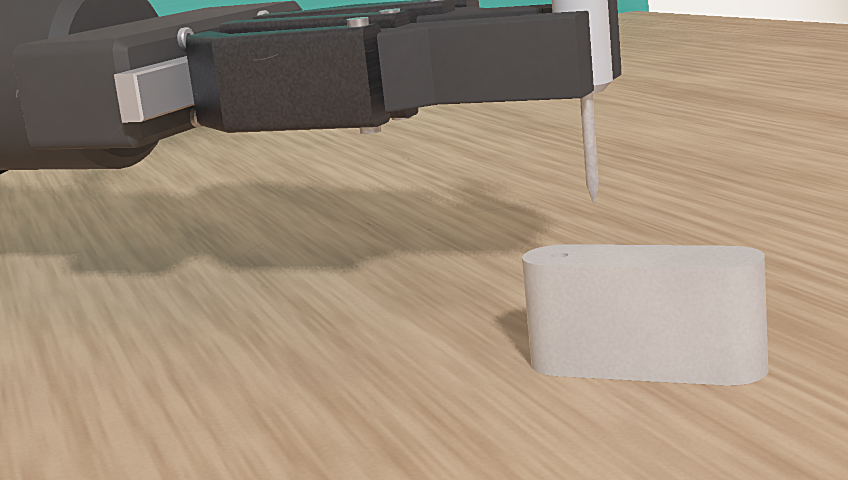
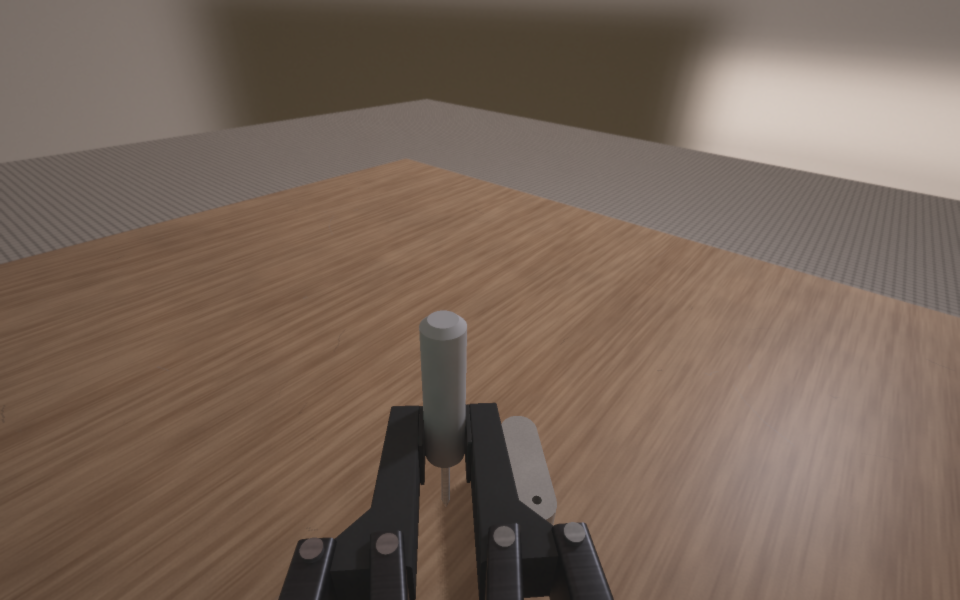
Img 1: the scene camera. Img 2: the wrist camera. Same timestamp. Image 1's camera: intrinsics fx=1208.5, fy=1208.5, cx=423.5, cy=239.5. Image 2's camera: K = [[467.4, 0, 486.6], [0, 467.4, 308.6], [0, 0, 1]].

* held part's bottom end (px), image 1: (593, 203)
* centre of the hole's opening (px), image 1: (559, 255)
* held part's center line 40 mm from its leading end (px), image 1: (581, 20)
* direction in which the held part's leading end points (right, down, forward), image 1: [0.11, 0.96, 0.26]
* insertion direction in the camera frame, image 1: [0.11, 0.96, 0.26]
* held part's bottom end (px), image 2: (445, 506)
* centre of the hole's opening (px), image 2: (536, 500)
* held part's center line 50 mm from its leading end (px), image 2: (444, 394)
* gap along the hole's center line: 2.5 mm
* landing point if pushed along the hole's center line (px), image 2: (446, 511)
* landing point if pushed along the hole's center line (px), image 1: (594, 214)
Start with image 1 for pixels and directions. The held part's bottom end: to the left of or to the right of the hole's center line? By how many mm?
right, 7.9 mm
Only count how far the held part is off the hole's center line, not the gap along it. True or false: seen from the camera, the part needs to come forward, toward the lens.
True
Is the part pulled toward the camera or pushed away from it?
pushed
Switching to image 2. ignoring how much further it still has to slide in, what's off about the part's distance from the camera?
it's too close
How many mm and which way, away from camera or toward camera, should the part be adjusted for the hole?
7.3 mm away from the camera.
